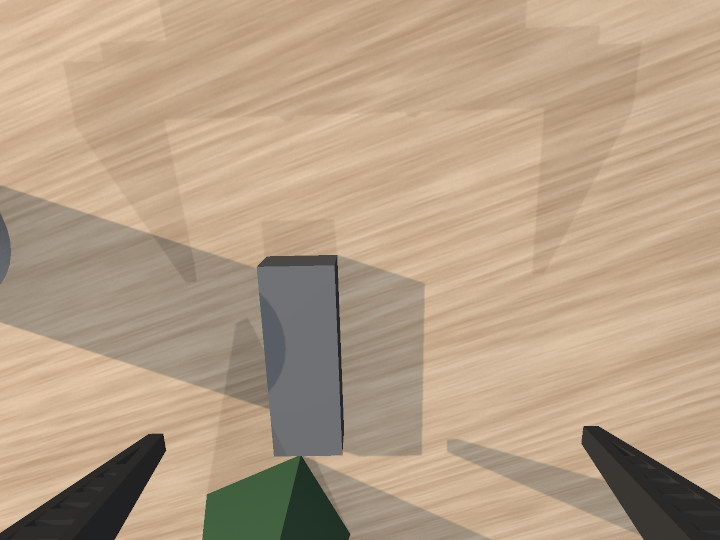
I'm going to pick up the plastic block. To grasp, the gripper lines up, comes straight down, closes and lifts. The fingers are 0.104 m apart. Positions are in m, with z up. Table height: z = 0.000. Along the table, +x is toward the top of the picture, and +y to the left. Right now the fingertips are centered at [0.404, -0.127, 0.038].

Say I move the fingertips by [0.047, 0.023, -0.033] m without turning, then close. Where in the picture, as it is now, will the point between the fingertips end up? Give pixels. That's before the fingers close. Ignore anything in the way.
[293, 229]

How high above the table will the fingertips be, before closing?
0.006 m

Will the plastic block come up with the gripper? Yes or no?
No
